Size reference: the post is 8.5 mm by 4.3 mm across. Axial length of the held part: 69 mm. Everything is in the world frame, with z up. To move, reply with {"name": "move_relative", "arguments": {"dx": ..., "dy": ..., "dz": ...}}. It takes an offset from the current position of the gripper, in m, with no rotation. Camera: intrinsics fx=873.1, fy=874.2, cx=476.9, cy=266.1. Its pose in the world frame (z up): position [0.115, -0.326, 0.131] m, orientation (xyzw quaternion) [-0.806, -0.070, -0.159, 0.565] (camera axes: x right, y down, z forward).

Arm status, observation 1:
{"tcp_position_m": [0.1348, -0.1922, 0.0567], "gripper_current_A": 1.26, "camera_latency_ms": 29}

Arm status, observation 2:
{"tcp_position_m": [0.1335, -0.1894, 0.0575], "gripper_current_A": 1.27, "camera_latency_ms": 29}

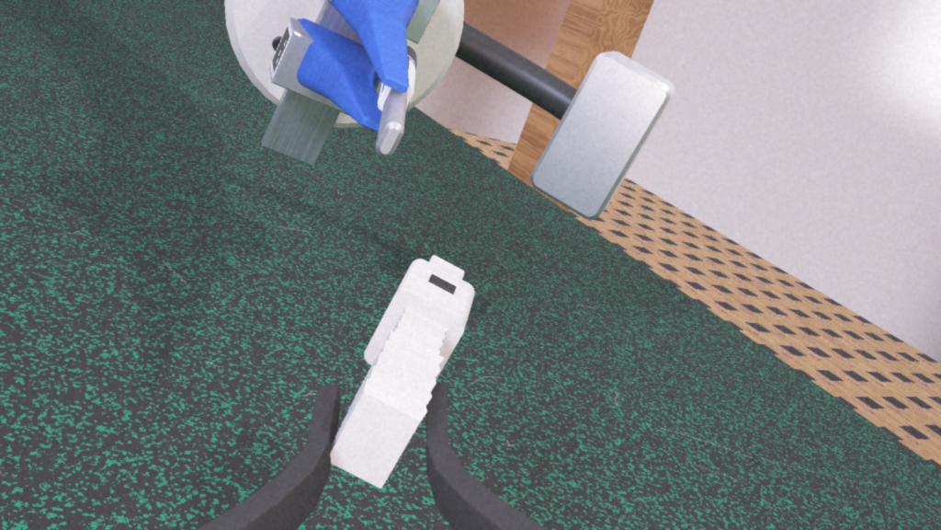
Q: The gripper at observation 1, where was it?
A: [0.1348, -0.1922, 0.0567]

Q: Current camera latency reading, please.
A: 29 ms

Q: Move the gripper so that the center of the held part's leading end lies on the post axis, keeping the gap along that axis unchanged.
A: {"name": "move_relative", "arguments": {"dx": -0.0205, "dy": -0.0024, "dz": 0.0281}}
